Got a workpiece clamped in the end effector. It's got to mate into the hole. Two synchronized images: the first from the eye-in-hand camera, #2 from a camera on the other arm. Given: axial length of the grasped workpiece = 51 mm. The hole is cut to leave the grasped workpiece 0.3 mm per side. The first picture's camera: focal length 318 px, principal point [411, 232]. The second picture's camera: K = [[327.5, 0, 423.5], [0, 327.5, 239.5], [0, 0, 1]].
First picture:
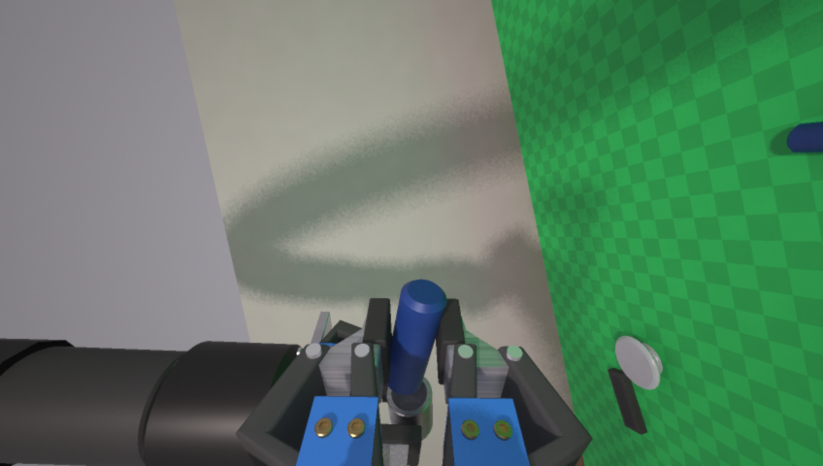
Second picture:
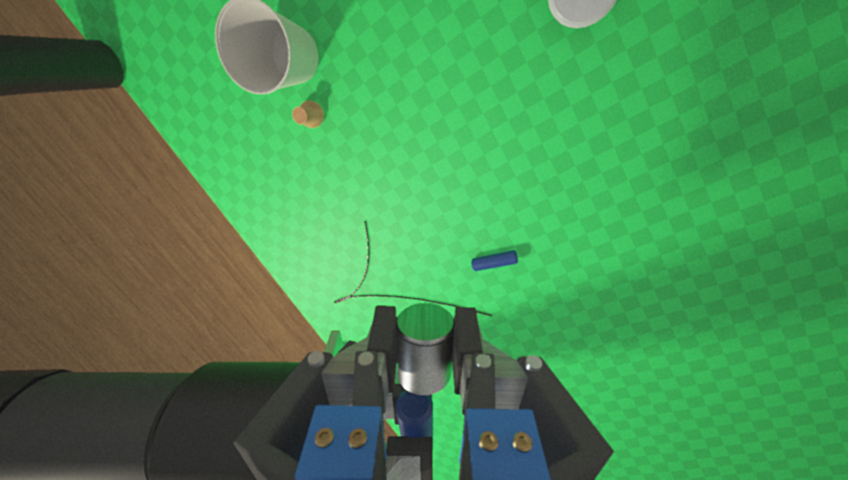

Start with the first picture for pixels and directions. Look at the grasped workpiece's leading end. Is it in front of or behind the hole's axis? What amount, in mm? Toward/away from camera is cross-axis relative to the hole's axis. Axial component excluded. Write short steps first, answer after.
The first picture: leading end at [403, 379], hole at [409, 392]
The second picture: leading end at [414, 403], hole at [424, 372]
Let g be the gap along the axis, d the offset away from the first picture's camera, and s the offset to the right in the first picture
s ≈ -2.0 mm
In the first picture it looks 5.2 mm out along the axis: 0.49 g + 0.87 d + 0.01 s = 5.2
In the second picture it looks 12.4 mm out along the axis: 0.65 g + 0.1 d - 0.76 s = 12.4
Solving: g = 17.3 mm, d = -3.8 mm
Answer: In front, 3.8 mm
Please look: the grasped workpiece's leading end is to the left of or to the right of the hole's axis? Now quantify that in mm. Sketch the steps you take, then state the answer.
Leading end at [403, 379], hole at [409, 392]
Gap along the axis ≈ 17.4 mm
Pushed straight in, it lands at [405, 400]
Its miss has a component of 4.4 px to the left
Scale that way ≈ 2.18 px/mm
Offset = 4.4 / 2.18 = 2.0 mm
Answer: Left, 2.0 mm
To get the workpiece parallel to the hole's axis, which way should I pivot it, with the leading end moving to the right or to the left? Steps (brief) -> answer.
Leading end at [403, 379]
50 mm back along its center line: [424, 293]
If it were straight, that would be at [393, 295]
The difference has a component of 31.3 px to the right
At about 2.97 px/mm, that's 31.3 / 2.97 = 10.5 mm
Its tail end leans asin(10.5 / 50) = 12° that way, so its leading end points to the left
Answer: Right
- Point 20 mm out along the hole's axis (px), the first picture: [406, 367]
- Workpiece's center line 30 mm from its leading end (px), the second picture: [416, 431]
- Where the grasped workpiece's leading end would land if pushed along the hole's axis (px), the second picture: [414, 375]
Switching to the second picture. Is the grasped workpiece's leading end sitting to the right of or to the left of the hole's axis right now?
Left
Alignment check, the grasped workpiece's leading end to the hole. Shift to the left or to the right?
Right
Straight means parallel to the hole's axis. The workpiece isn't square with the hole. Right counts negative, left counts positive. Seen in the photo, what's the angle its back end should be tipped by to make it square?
2°
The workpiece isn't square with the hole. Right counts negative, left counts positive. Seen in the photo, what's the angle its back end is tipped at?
-2°
